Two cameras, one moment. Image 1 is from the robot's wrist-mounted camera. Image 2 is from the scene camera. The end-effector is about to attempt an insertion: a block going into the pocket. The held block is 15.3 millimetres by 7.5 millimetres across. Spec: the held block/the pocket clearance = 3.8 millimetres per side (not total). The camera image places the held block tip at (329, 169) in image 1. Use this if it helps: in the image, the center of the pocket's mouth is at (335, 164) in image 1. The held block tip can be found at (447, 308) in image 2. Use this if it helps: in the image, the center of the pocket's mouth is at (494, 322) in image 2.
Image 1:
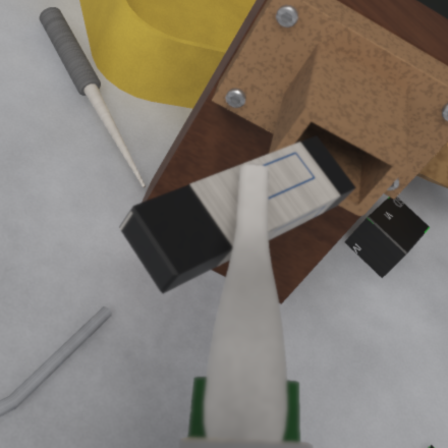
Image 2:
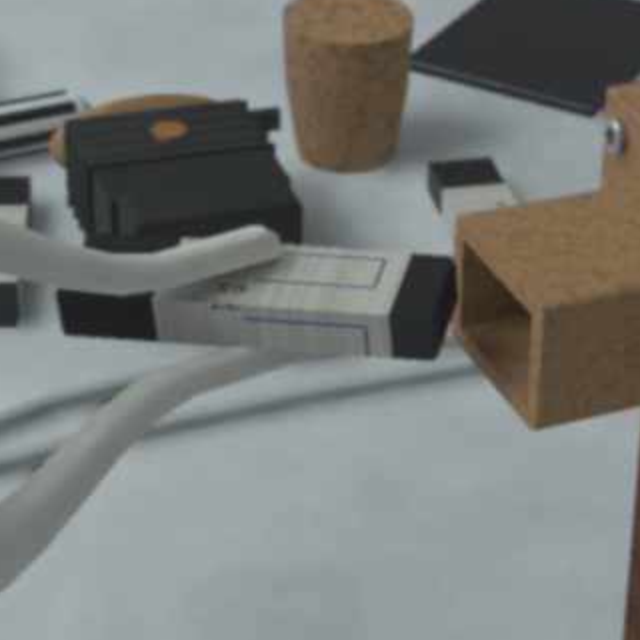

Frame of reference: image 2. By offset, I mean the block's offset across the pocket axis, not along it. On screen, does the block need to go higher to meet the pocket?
No
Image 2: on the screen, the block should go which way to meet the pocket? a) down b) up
a
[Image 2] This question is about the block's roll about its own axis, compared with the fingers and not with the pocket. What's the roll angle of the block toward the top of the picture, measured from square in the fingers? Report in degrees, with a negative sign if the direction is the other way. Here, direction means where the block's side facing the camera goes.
-22.9
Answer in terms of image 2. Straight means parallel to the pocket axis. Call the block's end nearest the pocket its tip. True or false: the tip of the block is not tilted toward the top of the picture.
True
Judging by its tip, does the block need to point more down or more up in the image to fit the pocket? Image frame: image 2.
up
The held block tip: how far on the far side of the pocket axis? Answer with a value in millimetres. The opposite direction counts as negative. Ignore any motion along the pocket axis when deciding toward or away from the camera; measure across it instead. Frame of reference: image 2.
0.9
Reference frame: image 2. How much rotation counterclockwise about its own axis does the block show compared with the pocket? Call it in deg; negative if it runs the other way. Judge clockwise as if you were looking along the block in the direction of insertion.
-3.9
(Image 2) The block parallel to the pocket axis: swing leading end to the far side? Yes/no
Yes
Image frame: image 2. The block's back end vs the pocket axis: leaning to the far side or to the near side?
Far side
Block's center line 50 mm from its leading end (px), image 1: (165, 242)
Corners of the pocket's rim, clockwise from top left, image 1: (311, 121), (392, 166), (358, 205), (280, 163)
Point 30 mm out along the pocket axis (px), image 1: (324, 250)
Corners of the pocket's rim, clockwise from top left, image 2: (463, 239), (532, 315), (527, 407), (459, 328)
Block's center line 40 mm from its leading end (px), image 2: (172, 289)
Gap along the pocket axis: 6.3 mm
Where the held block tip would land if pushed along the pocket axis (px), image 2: (487, 300)
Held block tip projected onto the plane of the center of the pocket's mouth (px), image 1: (331, 154)
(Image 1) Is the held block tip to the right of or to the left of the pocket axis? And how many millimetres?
Left, 1.4 mm
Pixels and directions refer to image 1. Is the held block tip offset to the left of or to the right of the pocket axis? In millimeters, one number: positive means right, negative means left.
-1.4
